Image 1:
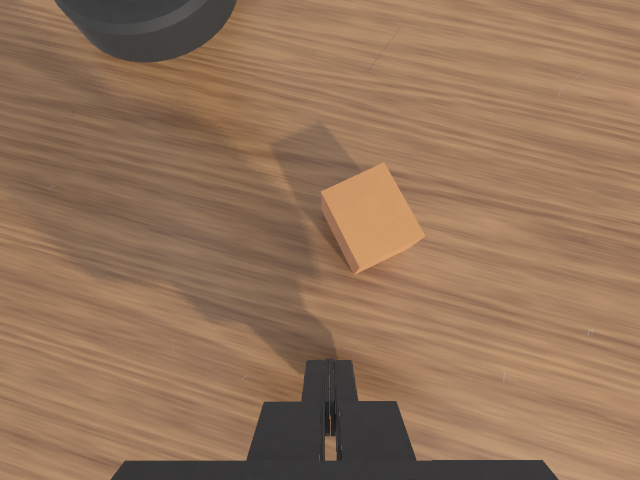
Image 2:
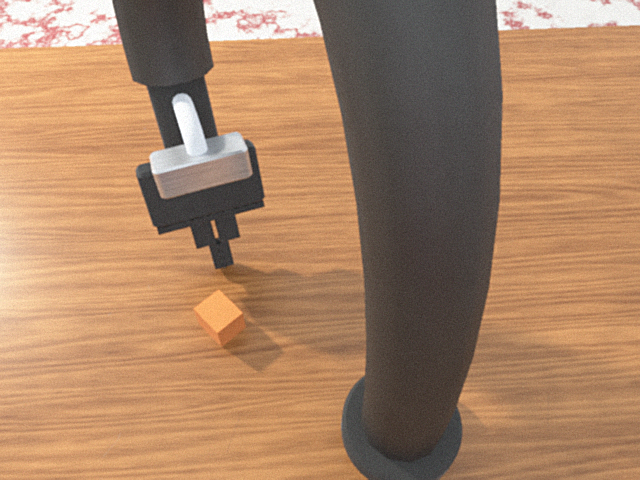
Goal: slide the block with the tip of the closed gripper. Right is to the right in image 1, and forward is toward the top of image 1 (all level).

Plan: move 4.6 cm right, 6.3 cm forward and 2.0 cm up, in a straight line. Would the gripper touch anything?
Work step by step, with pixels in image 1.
Path of the gripper's tip: [329, 372] to [452, 205]
Height above the table: 0.5 cm to 2.4 cm
After 4.9 cm, a finger hits the block at [381, 258].
Answer: Yes.
